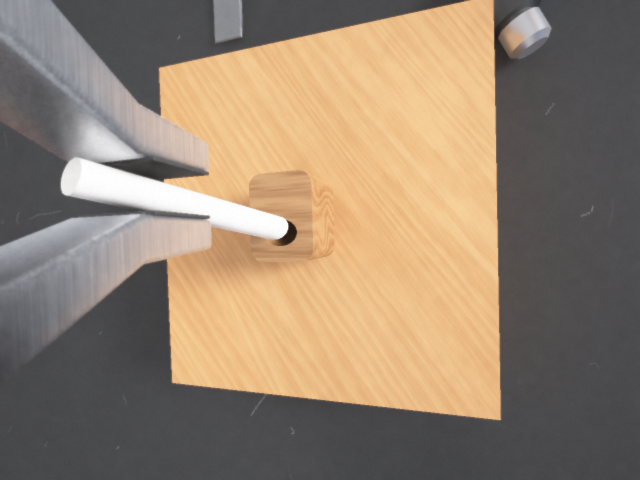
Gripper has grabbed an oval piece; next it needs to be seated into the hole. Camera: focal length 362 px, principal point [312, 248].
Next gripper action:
Tilt the oval piece's back end 8° down in the image and 20° toward the camera, pivoting on its leading end. Move the oval piece 1.3 mm down in the image. Then guide it straight in.

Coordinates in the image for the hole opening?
[280, 232]

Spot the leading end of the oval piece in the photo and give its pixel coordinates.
[275, 228]

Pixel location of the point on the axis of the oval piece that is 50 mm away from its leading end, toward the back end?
[106, 185]

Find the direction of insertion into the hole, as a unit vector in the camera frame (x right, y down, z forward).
[0.31, -0.03, 0.95]

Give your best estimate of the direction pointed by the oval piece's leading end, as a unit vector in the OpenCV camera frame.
[0.61, 0.13, 0.78]

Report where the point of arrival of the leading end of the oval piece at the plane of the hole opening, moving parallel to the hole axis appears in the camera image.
[280, 228]
